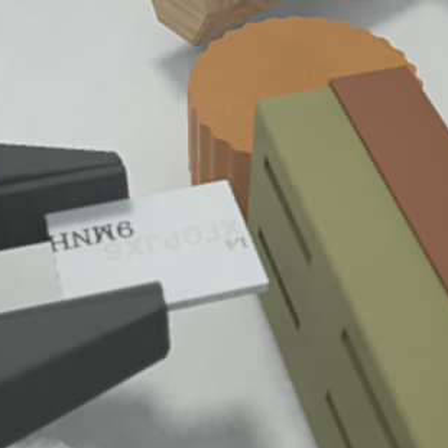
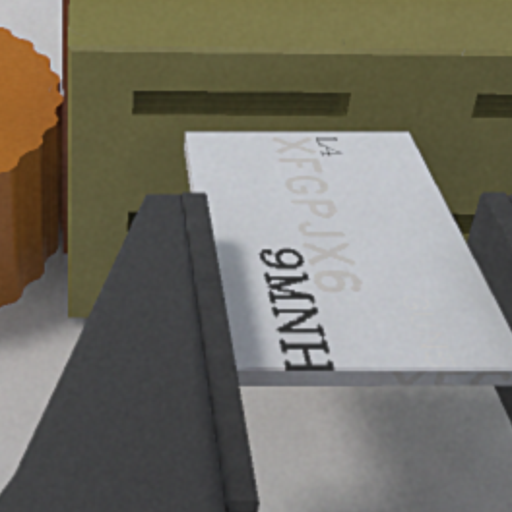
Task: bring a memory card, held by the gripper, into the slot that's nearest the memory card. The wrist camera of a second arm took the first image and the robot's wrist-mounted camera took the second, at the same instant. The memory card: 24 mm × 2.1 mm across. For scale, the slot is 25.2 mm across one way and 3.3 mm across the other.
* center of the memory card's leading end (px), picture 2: [295, 139]
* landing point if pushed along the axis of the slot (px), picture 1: [295, 223]
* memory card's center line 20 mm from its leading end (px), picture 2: [338, 270]
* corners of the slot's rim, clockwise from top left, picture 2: [133, 90], [351, 92], [346, 116], [132, 114]
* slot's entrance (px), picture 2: [241, 103]
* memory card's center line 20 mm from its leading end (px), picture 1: [129, 256]

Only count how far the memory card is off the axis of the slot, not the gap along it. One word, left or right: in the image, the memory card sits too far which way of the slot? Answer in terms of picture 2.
right

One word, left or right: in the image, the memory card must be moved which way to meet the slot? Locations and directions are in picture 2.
left
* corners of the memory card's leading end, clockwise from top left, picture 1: [227, 180], [269, 282], [268, 290], [227, 189]
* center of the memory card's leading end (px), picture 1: [246, 233]
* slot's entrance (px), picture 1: [286, 208]
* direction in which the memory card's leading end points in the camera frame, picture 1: [0.97, -0.22, 0.13]
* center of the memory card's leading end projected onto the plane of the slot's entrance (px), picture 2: [281, 96]
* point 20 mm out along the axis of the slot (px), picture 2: [269, 216]

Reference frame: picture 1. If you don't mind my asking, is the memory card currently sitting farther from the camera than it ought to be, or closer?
closer
